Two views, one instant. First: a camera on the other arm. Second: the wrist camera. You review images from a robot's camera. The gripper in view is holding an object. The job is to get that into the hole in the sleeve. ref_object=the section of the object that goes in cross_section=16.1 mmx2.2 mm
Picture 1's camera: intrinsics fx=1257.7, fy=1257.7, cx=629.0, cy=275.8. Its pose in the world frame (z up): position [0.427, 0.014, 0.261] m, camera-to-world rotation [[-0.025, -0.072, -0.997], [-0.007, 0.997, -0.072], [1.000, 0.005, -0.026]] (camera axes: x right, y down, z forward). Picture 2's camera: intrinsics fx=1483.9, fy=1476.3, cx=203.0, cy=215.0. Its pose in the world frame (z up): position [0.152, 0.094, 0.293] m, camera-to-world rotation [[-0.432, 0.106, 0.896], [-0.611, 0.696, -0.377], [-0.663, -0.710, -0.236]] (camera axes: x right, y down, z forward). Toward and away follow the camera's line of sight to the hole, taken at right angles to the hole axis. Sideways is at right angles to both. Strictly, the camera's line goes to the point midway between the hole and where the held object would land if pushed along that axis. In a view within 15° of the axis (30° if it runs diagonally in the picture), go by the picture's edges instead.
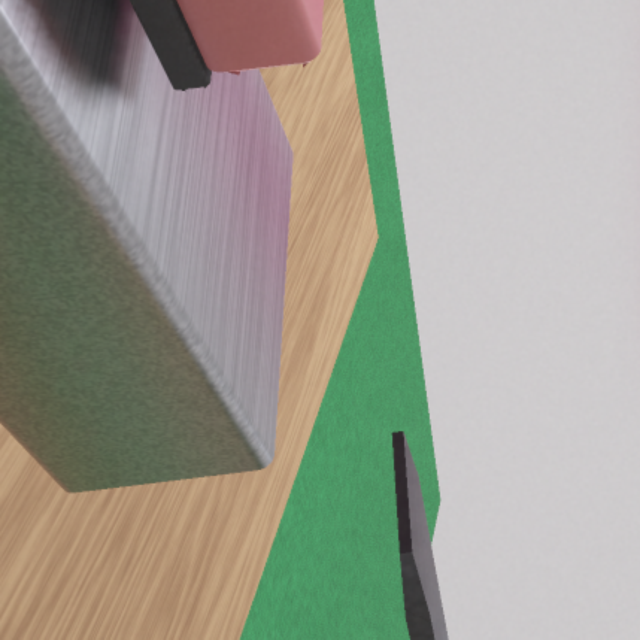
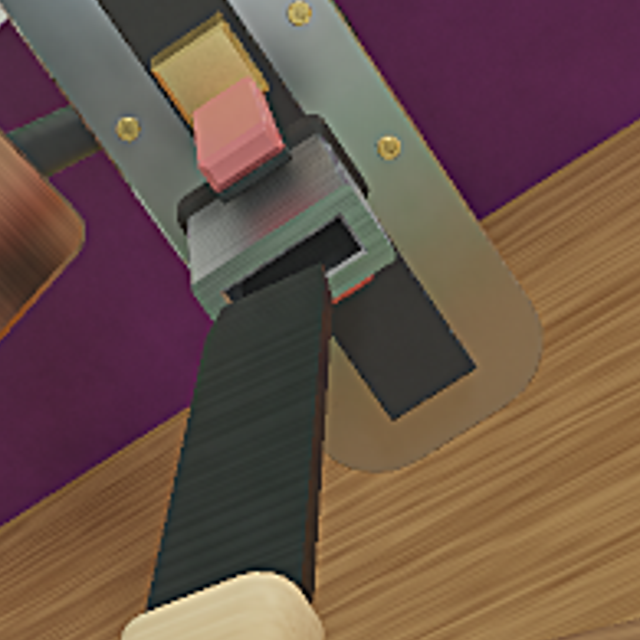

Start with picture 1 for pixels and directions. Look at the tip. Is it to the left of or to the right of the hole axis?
right
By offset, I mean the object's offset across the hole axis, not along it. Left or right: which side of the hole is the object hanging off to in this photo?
right
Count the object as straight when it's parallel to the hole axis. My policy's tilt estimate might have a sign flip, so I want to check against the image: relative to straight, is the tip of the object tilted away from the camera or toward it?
The tip is tilted away from the camera.
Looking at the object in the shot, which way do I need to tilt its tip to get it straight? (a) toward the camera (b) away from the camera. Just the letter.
a
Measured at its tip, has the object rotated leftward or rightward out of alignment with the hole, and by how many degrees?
Rightward, 8.8°
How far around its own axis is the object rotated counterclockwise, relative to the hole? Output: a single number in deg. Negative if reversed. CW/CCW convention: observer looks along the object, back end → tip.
-4.8
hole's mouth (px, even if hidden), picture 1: (186, 303)
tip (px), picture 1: (401, 489)
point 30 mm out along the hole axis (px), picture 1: (300, 492)
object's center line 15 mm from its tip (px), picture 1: (420, 586)
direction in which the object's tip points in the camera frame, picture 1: [-0.01, -0.75, -0.67]
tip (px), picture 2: (273, 288)
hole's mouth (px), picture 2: (293, 272)
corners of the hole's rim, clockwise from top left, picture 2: (224, 293), (339, 217), (362, 250), (248, 325)
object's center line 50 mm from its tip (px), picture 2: (237, 532)
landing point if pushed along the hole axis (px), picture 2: (257, 225)
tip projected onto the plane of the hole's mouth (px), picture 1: (312, 293)
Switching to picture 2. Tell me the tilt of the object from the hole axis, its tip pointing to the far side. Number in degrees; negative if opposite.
-7.9
